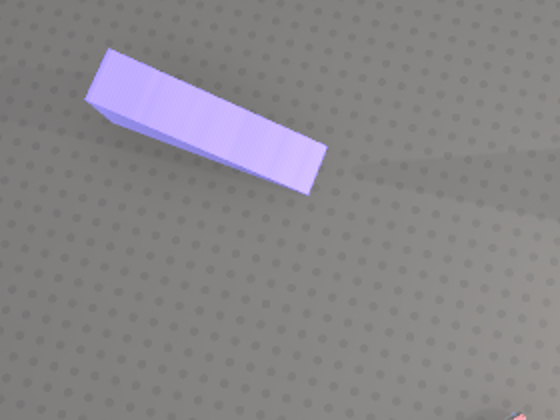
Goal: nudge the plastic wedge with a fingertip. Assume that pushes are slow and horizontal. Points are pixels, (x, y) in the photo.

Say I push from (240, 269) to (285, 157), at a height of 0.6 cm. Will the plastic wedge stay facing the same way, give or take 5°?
No.
